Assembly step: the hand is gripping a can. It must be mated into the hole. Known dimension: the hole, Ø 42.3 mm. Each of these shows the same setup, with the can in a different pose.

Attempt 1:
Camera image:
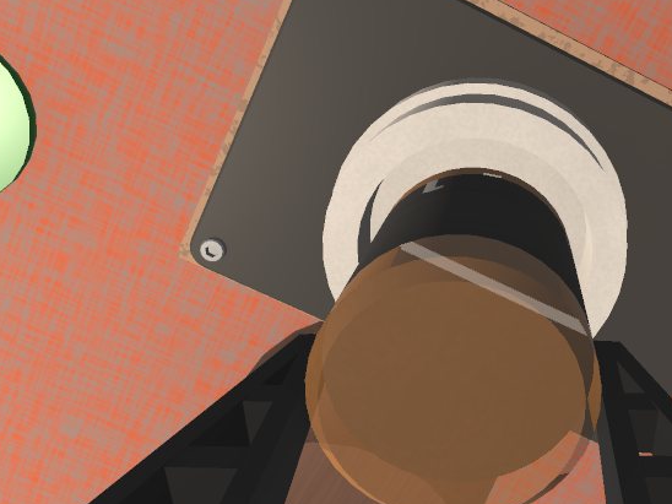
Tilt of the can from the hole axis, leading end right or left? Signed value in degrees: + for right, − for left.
0
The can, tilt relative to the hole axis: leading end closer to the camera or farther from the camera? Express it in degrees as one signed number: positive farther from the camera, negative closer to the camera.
0
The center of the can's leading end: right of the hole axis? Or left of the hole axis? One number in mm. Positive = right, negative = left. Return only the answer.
0
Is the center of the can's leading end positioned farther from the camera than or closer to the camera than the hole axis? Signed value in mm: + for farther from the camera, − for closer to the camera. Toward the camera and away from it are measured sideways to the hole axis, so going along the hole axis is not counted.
0

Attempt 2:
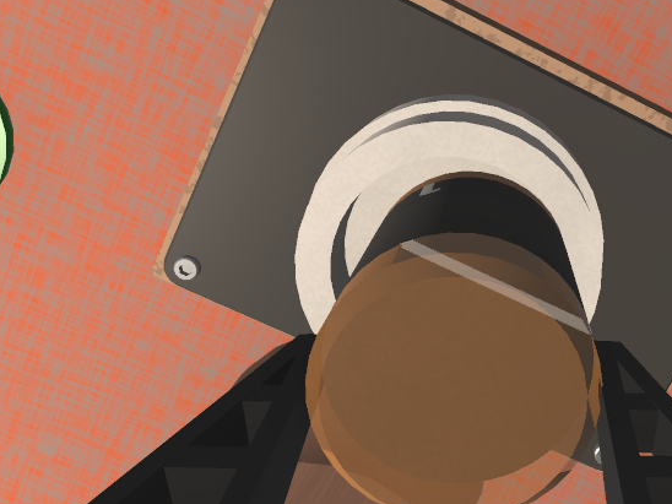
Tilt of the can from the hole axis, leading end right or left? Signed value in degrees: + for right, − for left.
0
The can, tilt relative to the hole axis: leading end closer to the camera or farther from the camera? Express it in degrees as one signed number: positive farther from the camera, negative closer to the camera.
1
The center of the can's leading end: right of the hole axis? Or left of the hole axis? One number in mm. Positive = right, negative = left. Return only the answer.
3
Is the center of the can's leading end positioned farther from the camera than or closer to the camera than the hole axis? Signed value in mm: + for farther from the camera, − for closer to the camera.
-3

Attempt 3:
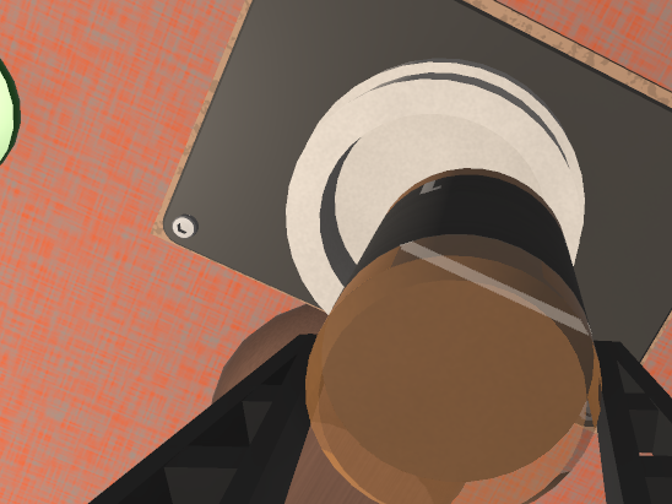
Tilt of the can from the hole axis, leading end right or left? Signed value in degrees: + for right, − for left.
-1
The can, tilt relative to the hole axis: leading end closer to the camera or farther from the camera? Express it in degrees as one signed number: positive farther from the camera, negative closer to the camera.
1
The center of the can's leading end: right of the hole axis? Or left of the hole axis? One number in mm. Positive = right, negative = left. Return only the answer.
8
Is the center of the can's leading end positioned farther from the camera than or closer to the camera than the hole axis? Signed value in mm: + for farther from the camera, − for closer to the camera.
2

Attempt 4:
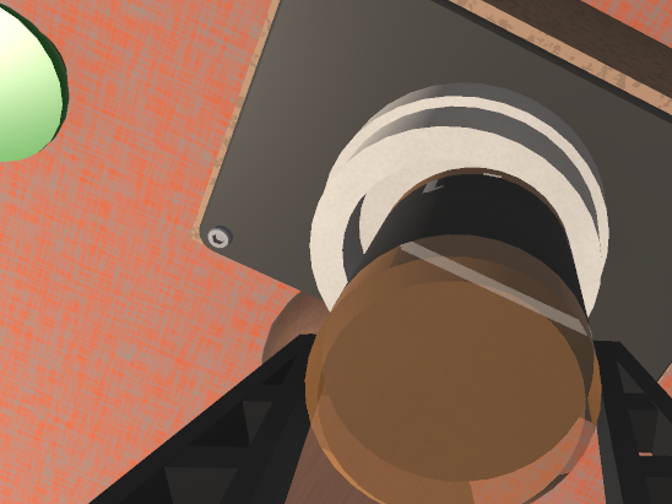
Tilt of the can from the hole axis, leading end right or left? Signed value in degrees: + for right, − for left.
-2
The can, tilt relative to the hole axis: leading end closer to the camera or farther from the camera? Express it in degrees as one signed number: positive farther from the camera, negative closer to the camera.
9
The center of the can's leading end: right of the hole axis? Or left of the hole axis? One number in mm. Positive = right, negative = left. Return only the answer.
3
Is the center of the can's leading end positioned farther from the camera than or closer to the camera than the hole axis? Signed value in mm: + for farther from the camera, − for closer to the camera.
-6

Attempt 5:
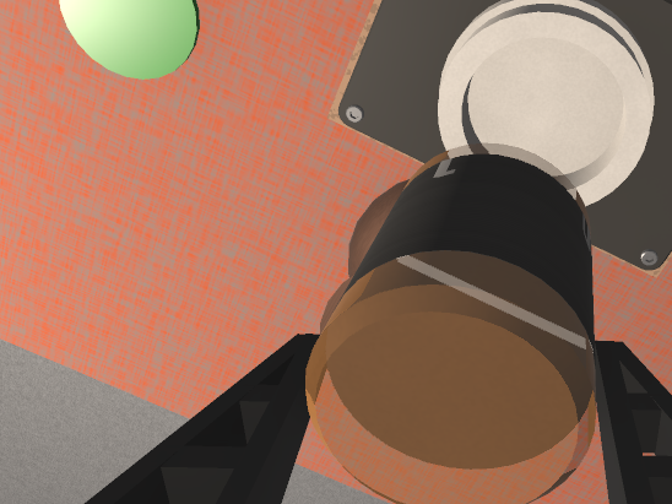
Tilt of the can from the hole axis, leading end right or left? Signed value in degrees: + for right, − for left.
0
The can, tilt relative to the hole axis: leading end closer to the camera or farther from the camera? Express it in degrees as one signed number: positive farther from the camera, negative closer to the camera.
0
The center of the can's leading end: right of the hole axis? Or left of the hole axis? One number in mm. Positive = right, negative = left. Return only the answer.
-6

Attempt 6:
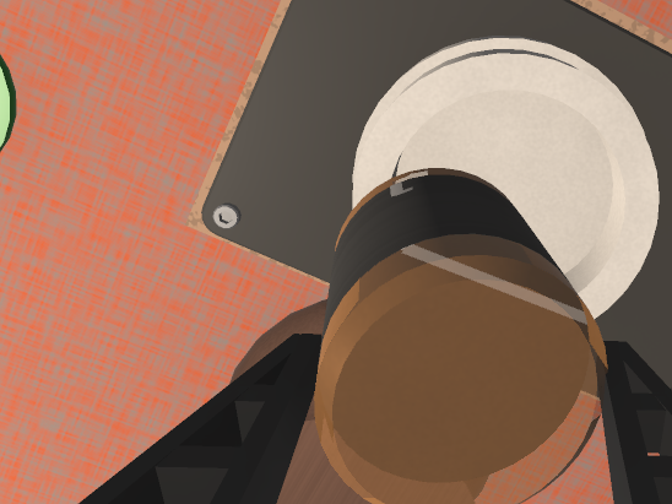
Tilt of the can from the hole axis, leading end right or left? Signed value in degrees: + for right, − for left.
-9
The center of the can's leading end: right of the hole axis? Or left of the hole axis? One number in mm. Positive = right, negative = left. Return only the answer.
-13
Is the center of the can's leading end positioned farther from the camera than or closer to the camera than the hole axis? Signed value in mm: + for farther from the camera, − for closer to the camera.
9

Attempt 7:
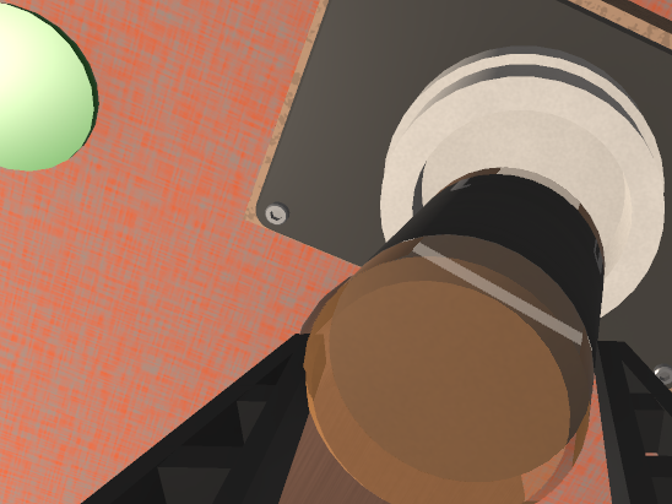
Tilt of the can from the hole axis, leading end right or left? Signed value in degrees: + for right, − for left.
8
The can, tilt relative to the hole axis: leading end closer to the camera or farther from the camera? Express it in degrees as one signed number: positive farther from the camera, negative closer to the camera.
5
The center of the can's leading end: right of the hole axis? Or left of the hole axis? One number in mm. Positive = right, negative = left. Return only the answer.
-2
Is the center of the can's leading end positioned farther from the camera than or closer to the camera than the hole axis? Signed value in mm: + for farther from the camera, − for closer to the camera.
3

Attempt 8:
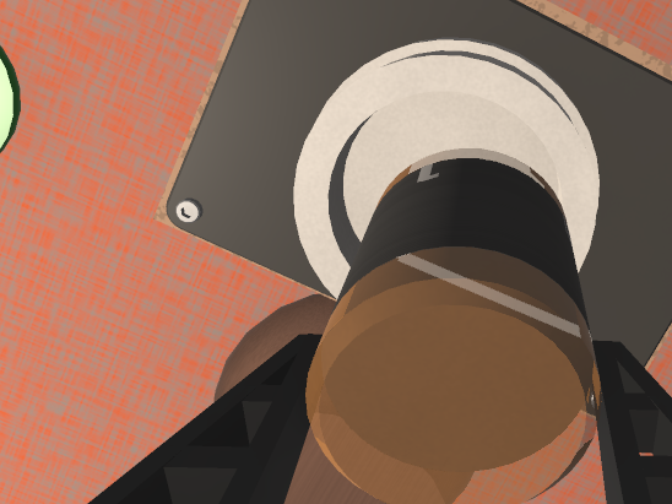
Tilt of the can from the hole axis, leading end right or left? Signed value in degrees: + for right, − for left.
-3
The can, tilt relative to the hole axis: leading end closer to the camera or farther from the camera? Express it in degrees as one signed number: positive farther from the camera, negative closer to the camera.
-7
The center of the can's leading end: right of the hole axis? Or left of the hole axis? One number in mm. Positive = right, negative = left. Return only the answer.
6
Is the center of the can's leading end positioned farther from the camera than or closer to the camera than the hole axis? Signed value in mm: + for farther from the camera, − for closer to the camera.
2
